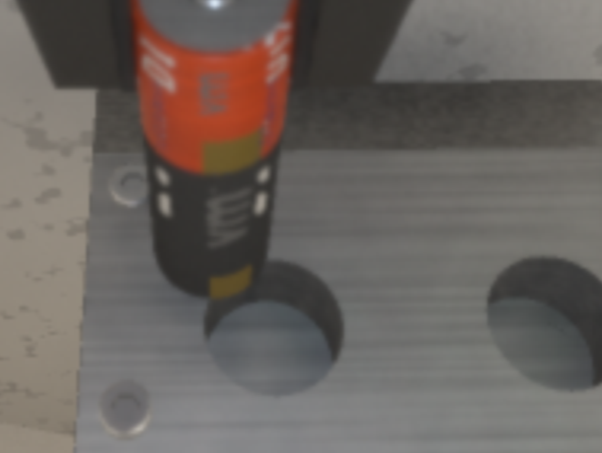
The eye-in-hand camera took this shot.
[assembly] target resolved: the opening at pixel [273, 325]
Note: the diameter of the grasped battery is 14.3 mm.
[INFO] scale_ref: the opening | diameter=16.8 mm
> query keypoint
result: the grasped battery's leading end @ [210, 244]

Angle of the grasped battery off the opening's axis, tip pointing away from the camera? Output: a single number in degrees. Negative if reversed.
0
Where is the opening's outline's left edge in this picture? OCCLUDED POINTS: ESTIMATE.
[204, 319]
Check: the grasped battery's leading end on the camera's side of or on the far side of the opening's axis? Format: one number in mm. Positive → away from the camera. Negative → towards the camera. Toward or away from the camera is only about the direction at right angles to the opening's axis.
8.9
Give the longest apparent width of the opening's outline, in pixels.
141 px
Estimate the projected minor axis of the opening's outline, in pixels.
134 px
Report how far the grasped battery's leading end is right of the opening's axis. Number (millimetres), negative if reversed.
-8.4
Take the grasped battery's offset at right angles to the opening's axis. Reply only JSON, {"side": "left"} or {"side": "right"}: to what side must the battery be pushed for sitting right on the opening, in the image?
{"side": "right"}
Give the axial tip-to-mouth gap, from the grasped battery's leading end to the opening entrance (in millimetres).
1.6 mm
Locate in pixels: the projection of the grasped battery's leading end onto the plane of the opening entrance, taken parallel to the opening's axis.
[210, 250]
